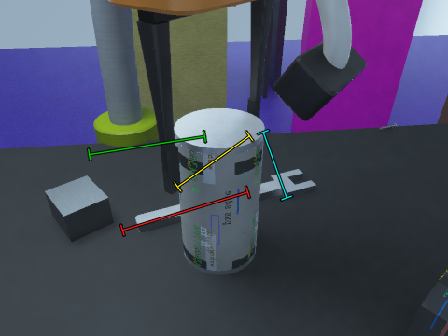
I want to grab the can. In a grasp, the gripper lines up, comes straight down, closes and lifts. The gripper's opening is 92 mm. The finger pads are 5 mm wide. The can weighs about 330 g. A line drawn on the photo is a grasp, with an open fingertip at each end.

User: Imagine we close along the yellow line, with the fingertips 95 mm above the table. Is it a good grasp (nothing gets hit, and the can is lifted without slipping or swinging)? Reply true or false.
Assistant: true
